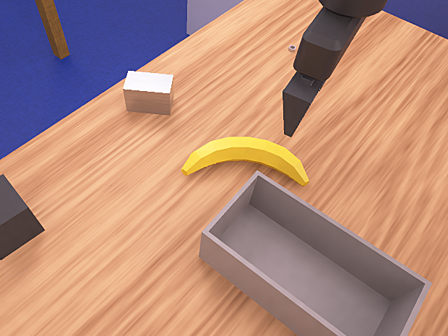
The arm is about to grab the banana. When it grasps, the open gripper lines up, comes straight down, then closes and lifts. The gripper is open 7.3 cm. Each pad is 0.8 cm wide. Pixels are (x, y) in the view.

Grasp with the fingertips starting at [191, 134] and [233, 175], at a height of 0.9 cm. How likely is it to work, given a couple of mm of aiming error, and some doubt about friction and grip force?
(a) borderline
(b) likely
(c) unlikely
b
